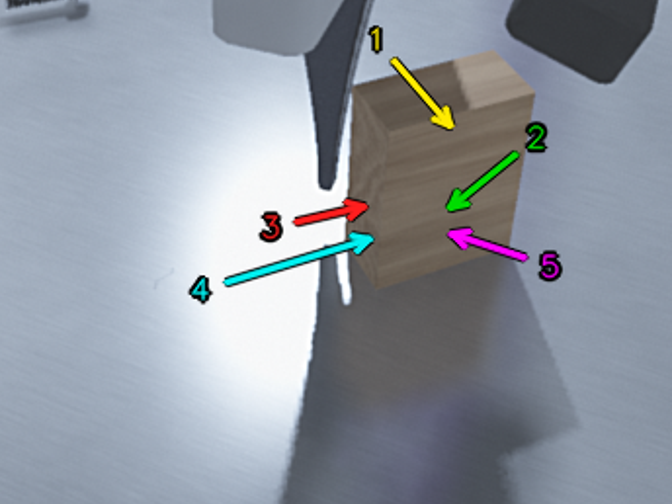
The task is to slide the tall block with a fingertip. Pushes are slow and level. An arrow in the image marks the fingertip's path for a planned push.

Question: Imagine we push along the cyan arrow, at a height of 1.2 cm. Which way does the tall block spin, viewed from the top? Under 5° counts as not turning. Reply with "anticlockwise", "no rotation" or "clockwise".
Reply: no rotation
